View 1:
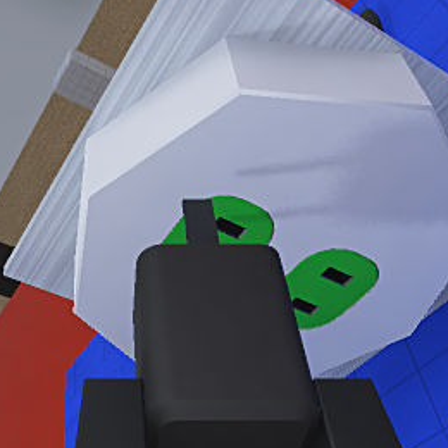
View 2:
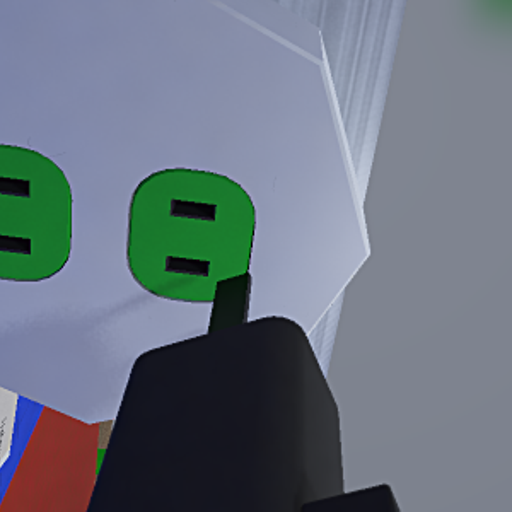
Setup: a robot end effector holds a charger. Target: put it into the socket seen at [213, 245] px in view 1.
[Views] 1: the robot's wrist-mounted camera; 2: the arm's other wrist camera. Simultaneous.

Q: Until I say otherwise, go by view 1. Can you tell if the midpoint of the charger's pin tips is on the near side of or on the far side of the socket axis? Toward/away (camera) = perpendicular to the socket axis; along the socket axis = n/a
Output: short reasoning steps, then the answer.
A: View 1: leading end at [193, 223], socket at [213, 245]
View 2: leading end at [247, 305], socket at [190, 238]
Let g be the gap along the axis, d the offset away from view 1's camera, and s the offset to the right in view 1
s ≈ -3.9 mm
In view 1 it looks -5.8 mm out along the axis: 0.67 g + 0.74 d + 0.01 s = -5.8
In view 2 it looks 9.2 mm out along the axis: 0.57 g - 0.53 d + 0.63 s = 9.2
Solving: g = 7.2 mm, d = -14.3 mm
So: Near side

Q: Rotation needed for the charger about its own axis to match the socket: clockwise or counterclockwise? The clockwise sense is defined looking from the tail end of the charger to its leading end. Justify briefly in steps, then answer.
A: Across its leading end, its midline runs from [179, 223] to [207, 223]
Matched to the socket, that would run from [181, 218] to [204, 228]
So it's rolled about 28° counterclockwise
So: Clockwise

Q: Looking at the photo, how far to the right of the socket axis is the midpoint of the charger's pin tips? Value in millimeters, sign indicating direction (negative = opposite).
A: -3.9

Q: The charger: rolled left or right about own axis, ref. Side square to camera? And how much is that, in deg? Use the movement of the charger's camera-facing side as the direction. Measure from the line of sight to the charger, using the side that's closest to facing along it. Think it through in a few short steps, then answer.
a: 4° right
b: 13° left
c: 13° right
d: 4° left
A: Across its leading end, its midline runs from [179, 223] to [207, 223]
Square to the camera, that would run from [179, 225] to [207, 220]
So it's rolled about 13° right
So: c
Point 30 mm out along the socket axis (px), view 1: [229, 338]
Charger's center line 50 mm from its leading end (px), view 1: [220, 406]
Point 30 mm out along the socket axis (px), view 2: [158, 351]
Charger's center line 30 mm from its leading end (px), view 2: [231, 441]
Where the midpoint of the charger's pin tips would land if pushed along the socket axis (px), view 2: [249, 281]
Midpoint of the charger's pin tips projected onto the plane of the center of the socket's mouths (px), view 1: [190, 203]
